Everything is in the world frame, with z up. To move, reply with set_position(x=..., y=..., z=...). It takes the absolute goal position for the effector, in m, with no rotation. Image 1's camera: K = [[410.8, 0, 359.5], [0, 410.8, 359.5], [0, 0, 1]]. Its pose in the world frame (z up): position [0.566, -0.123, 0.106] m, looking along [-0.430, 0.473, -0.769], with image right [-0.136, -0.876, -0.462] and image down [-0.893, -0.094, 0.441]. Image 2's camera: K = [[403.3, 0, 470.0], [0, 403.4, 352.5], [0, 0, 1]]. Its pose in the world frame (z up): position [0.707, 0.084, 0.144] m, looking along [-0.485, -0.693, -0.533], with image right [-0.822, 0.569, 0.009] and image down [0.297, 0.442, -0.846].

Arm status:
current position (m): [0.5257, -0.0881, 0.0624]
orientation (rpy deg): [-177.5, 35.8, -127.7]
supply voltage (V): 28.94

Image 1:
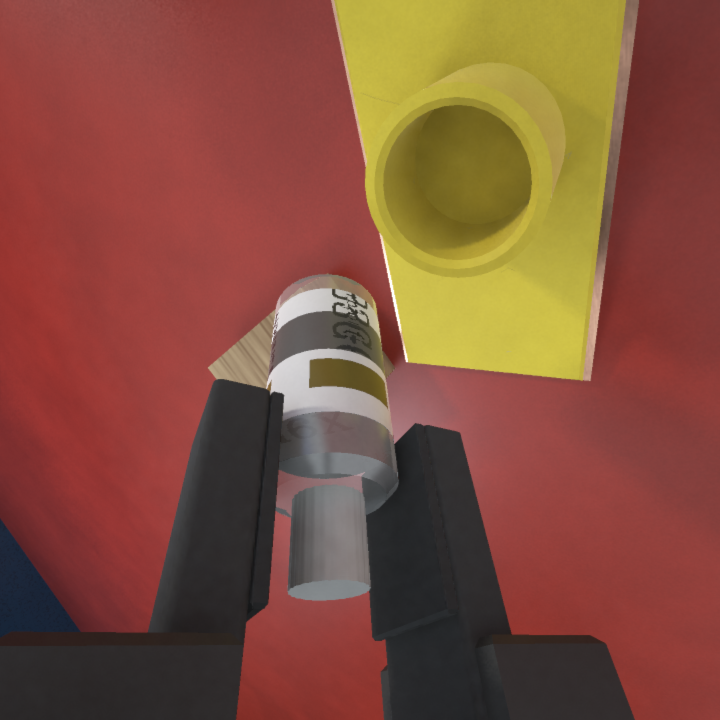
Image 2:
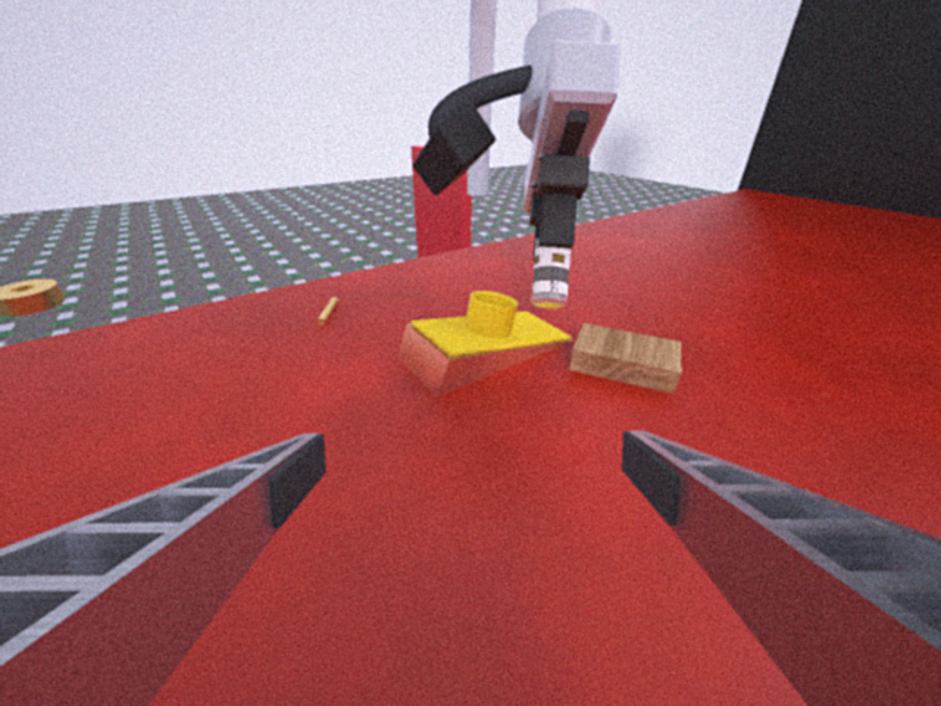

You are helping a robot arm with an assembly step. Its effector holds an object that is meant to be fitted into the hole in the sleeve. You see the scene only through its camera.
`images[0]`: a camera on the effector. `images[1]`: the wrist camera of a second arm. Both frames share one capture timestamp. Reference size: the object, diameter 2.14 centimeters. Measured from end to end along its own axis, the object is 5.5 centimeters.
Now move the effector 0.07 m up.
set_position(x=0.5257, y=-0.0881, z=0.1324)
